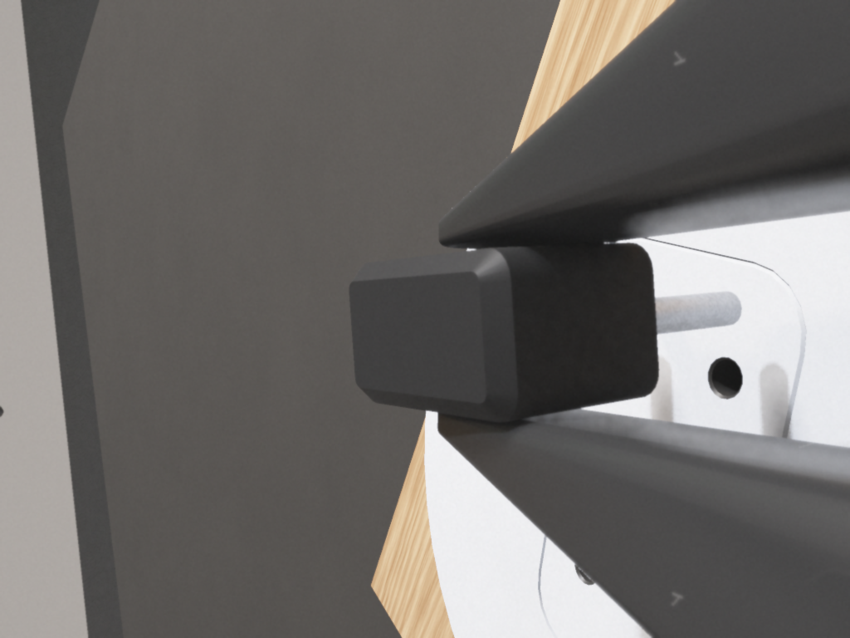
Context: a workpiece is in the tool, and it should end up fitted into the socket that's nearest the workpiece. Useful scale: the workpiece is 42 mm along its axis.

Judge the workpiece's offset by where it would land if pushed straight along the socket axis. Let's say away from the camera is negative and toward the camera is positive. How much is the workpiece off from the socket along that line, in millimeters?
+7.0 mm
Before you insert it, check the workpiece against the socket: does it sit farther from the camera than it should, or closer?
Closer
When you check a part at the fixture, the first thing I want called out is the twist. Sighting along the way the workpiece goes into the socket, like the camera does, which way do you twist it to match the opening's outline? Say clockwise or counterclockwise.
clockwise
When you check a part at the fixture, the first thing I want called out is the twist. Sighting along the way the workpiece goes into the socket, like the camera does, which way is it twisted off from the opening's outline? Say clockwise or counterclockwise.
counterclockwise
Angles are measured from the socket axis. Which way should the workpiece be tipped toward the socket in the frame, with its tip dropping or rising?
dropping
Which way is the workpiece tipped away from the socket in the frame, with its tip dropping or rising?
rising
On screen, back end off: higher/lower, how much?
Lower, 4°
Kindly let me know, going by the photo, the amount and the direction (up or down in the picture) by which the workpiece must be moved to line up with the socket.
Down, 7.0 mm
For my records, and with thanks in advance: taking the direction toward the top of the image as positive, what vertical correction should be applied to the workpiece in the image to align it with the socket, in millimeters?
-7.0 mm
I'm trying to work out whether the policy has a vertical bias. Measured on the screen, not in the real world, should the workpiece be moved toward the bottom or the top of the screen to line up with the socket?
Bottom
